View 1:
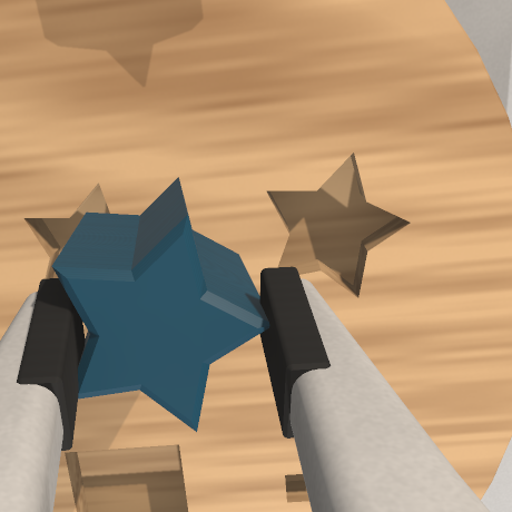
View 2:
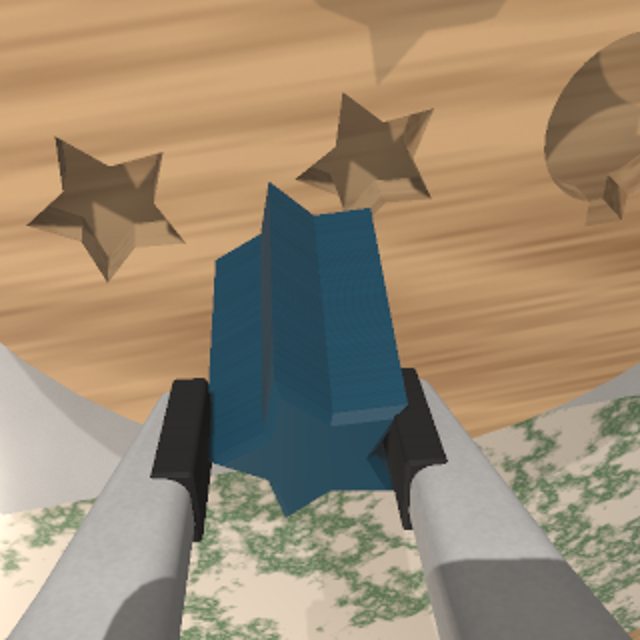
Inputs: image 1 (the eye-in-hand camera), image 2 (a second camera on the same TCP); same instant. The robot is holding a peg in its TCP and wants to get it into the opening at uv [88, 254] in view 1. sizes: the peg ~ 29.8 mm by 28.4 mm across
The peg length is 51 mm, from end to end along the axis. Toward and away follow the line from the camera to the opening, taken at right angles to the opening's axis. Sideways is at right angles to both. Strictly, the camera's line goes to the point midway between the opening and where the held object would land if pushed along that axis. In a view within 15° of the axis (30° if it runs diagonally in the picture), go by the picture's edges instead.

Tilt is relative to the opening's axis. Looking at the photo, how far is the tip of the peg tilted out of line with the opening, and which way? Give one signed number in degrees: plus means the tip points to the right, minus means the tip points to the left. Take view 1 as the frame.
-6°
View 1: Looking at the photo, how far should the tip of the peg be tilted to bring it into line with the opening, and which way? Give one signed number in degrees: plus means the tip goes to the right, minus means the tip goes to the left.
6°
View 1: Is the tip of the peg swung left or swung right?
It's swung left.
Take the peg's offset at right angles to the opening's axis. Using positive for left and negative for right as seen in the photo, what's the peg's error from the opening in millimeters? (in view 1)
-18.1 mm
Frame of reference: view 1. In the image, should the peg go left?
Yes
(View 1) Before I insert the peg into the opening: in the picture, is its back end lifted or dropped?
Lifted
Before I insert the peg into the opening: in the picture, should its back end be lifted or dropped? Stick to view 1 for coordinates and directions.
Dropped
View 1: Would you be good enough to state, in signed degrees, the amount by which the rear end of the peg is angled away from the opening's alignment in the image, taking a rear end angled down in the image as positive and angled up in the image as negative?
-3°
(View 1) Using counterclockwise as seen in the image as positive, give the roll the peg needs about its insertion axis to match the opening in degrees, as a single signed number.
4
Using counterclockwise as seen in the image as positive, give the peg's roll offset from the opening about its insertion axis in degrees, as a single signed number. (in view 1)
-4
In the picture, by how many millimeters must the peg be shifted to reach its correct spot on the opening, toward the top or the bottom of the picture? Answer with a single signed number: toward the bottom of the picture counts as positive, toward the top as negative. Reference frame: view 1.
+5.2 mm
